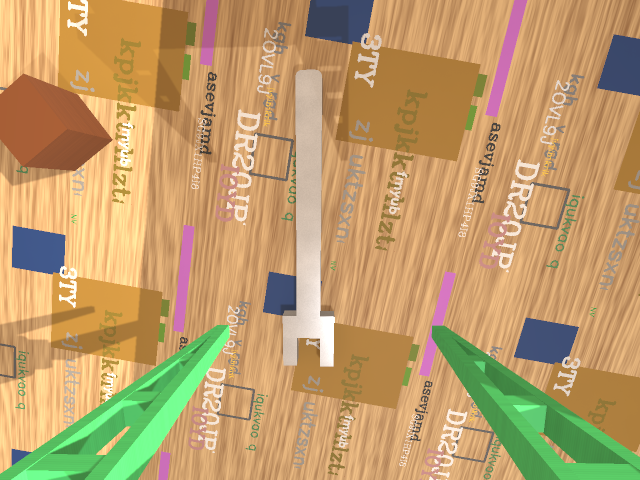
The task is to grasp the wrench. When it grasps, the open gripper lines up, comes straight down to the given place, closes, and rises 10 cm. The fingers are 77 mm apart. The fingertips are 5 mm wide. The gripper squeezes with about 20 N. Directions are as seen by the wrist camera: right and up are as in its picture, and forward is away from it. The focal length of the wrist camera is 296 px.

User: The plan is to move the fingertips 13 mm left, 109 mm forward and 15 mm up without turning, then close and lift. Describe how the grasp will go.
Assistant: The fingers miss it, and close on air.

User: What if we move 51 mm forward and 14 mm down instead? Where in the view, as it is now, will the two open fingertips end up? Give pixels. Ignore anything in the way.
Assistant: (257, 328) and (396, 328)

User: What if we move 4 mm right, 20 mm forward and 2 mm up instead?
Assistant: (251, 313) and (423, 314)

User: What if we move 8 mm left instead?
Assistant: (207, 330) and (409, 331)

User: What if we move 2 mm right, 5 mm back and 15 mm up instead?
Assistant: (230, 295) and (443, 295)

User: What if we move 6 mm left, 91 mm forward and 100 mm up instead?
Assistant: (260, 145) and (372, 144)

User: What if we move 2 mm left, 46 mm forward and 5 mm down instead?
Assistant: (251, 314) and (394, 314)

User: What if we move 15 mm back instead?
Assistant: (215, 344) and (449, 346)
